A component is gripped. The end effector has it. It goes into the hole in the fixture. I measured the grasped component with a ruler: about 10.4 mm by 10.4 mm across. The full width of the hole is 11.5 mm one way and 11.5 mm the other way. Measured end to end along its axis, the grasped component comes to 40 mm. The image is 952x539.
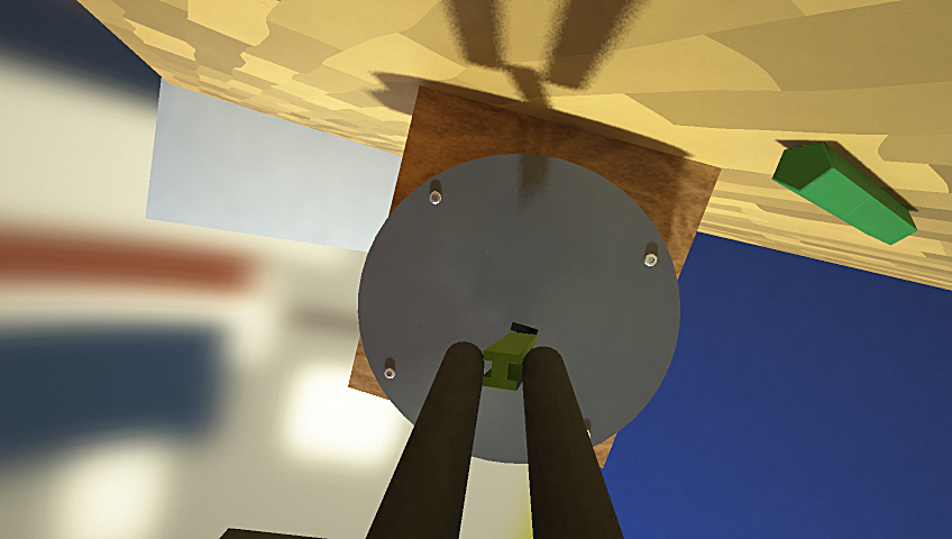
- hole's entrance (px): [521, 337]
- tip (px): [523, 346]
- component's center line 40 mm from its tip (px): [499, 370]
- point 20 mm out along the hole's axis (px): [523, 355]
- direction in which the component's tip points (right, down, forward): [0.30, 0.01, 0.95]
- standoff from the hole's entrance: 17.3 mm
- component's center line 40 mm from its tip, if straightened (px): [527, 395]
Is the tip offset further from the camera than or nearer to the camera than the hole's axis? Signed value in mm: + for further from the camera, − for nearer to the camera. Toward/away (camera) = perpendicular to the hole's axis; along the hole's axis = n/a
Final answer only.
-2.4
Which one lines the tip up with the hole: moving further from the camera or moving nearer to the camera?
further
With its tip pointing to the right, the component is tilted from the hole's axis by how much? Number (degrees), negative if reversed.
11
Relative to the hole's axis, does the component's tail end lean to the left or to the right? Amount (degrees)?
left, 11°
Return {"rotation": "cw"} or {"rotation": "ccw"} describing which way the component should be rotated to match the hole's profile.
{"rotation": "cw"}
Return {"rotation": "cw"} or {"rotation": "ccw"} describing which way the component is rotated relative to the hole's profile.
{"rotation": "ccw"}
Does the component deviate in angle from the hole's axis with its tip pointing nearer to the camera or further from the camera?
further
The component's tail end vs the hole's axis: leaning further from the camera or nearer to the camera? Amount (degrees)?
nearer, 11°
